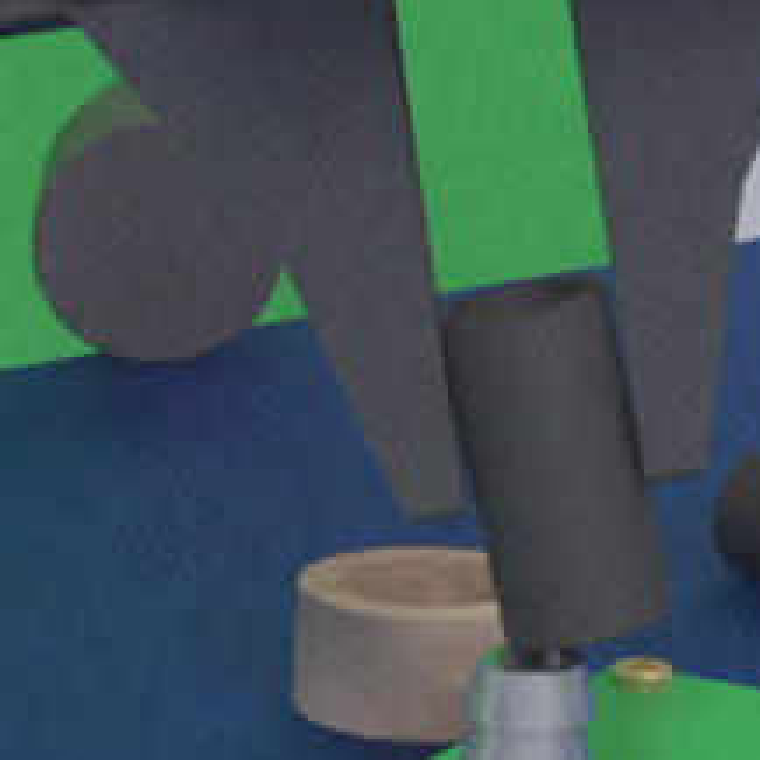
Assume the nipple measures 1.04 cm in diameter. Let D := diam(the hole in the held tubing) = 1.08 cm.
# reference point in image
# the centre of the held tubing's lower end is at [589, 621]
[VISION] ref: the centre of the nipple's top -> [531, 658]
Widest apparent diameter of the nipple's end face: 105 px
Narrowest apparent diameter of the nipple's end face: 31 px
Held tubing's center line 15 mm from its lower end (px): [550, 438]
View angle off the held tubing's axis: 74°
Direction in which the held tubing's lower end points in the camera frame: [0.19, 0.97, 0.15]
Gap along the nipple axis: 2 mm
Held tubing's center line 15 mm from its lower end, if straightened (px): [600, 434]
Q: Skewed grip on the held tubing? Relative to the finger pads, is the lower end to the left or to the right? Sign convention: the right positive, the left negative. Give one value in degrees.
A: 3
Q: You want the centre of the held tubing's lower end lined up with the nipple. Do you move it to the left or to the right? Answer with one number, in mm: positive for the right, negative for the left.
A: -4
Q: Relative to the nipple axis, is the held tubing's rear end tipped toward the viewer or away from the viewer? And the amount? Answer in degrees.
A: 0°
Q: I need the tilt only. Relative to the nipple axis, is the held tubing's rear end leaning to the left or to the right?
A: Left
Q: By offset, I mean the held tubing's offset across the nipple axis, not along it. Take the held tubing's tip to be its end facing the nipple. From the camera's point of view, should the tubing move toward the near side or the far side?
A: Toward the near side.
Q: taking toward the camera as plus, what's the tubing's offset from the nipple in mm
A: -4 mm
